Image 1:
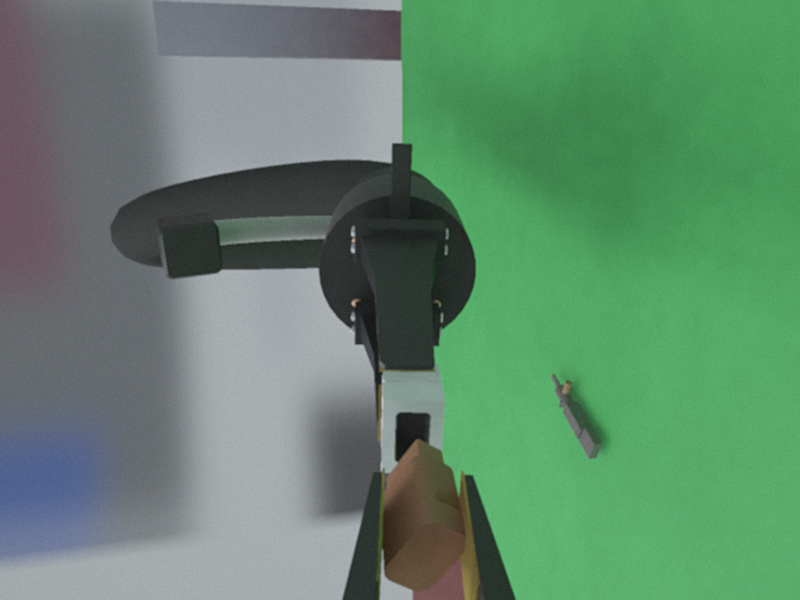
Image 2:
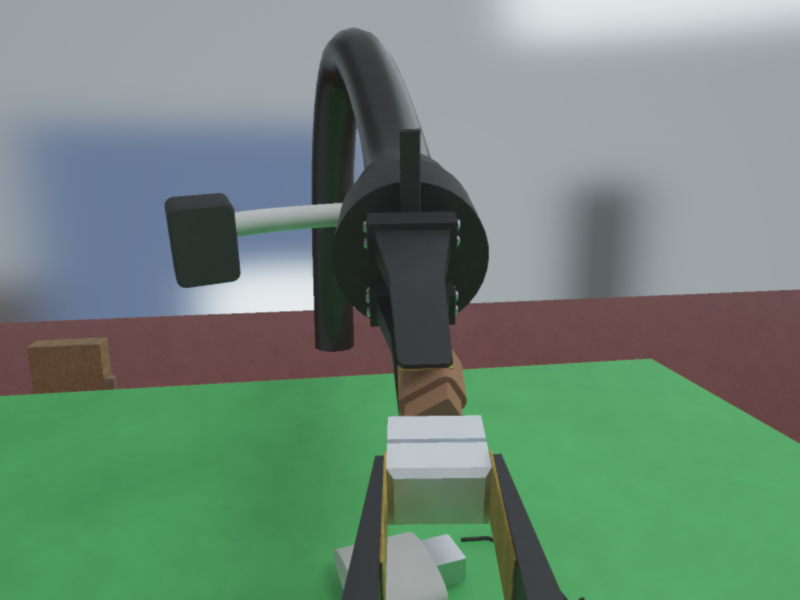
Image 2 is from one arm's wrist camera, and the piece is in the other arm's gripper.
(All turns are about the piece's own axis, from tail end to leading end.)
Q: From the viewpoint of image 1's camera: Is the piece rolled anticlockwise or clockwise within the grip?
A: clockwise
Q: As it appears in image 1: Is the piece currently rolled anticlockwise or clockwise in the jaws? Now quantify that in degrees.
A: 31.6 degrees clockwise
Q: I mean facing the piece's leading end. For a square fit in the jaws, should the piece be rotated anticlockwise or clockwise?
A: clockwise
